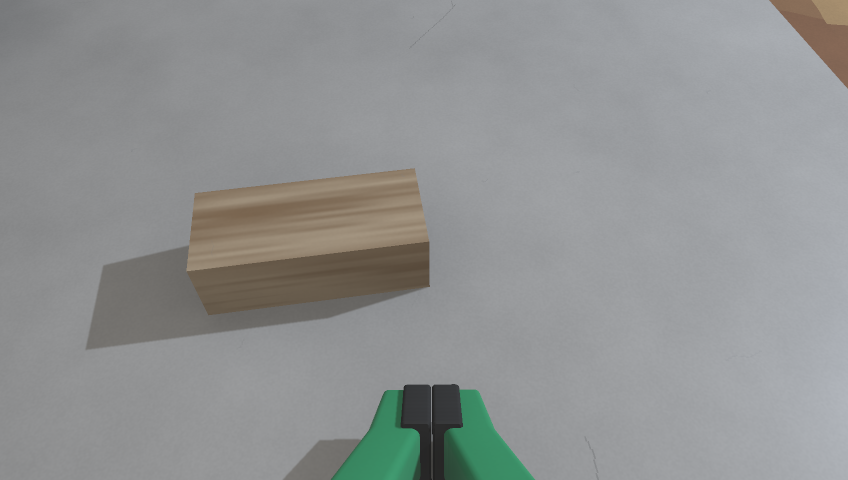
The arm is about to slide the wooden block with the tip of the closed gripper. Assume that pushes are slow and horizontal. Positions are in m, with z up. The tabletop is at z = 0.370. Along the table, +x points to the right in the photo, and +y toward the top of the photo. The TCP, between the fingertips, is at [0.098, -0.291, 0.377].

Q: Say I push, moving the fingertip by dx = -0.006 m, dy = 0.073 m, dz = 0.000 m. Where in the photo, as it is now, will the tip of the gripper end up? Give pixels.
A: [410, 183]

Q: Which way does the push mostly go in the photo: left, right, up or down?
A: up

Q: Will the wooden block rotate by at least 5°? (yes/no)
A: yes
